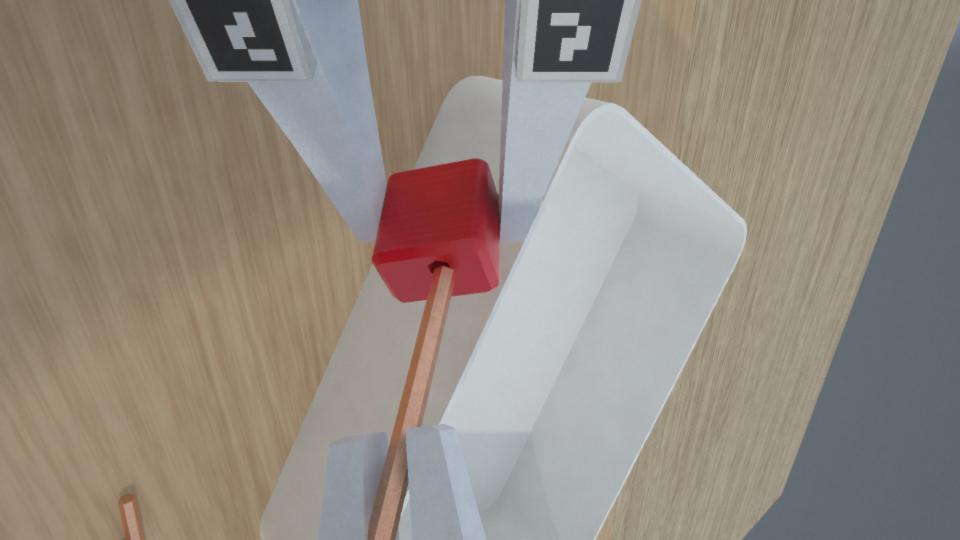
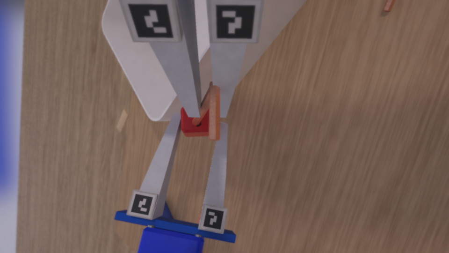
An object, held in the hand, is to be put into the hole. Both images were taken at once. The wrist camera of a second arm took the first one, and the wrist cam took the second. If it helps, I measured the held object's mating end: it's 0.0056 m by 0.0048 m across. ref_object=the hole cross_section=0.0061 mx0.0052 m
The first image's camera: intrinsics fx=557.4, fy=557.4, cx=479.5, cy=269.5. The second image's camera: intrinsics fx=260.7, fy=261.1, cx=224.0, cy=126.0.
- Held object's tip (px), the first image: (445, 271)
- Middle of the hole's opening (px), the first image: (439, 268)
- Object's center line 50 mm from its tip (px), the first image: (395, 478)
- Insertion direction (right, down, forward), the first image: [0.03, -0.76, 0.64]
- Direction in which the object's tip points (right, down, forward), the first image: [0.17, -0.82, 0.55]
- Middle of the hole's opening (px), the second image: (197, 123)
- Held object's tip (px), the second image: (195, 122)
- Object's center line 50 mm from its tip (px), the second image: (206, 102)
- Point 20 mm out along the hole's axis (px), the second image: (197, 118)
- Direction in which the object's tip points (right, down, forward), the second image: [-0.23, 0.21, 0.95]
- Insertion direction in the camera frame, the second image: [-0.08, 0.14, 0.99]
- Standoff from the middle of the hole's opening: 1 mm
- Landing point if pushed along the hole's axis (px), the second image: (195, 122)
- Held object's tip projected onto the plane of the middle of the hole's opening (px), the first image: (446, 268)
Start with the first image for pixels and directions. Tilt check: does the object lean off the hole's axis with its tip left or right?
Right
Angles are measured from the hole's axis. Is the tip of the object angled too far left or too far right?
Too far right
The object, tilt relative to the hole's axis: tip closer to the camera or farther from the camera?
Closer
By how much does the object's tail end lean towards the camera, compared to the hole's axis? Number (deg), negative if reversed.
-7
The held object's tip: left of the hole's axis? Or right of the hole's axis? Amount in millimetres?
Right, 2 mm
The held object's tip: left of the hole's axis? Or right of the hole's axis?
Right
